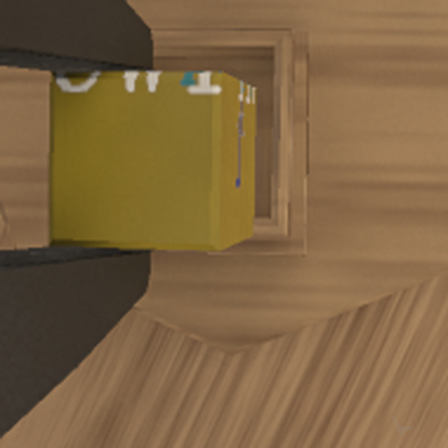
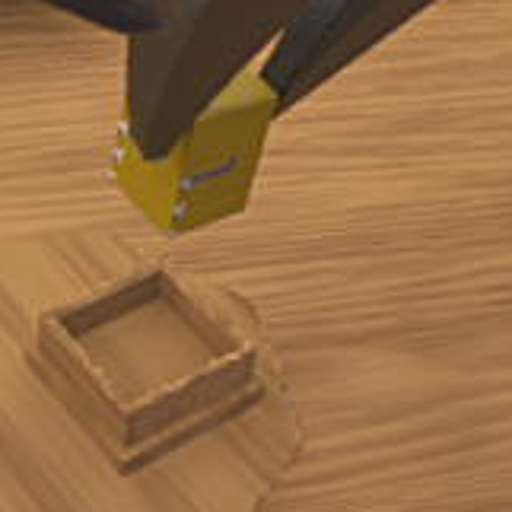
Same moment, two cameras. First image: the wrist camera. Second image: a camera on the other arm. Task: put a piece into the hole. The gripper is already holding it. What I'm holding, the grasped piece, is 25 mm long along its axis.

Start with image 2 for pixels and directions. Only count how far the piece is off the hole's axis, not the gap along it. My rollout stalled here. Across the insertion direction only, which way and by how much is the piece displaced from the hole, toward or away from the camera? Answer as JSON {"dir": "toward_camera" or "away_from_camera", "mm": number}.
{"dir": "away_from_camera", "mm": 7.3}
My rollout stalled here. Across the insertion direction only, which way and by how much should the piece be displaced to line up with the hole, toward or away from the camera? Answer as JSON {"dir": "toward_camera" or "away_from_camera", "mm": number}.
{"dir": "toward_camera", "mm": 7.3}
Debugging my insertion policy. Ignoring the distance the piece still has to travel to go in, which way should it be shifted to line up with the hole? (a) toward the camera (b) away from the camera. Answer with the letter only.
a
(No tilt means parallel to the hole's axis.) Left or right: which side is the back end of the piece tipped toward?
Right
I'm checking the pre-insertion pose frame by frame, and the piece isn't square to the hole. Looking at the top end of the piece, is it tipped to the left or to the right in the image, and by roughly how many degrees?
To the right, about 7°
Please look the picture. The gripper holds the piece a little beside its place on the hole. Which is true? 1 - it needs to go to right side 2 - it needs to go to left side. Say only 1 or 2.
2
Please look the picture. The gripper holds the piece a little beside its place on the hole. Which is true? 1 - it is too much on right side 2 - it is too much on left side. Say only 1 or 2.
1
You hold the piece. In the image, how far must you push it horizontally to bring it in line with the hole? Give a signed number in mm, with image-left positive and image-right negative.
+3.6 mm
